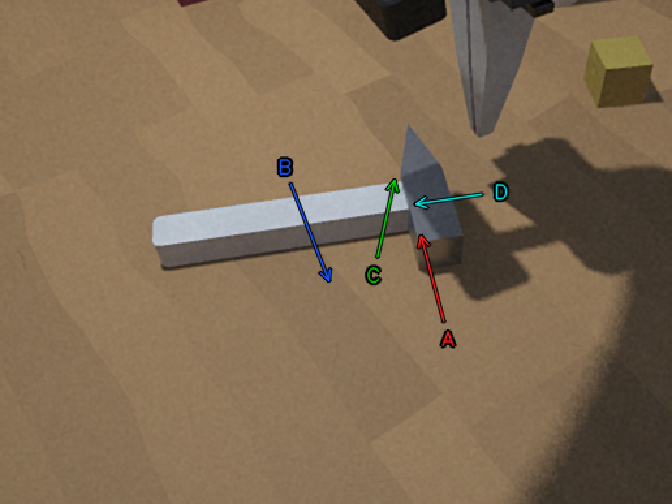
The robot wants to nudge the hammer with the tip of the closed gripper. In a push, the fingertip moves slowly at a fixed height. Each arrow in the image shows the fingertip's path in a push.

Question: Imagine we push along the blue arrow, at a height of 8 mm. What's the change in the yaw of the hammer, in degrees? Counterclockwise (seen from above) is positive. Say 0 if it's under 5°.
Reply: 47
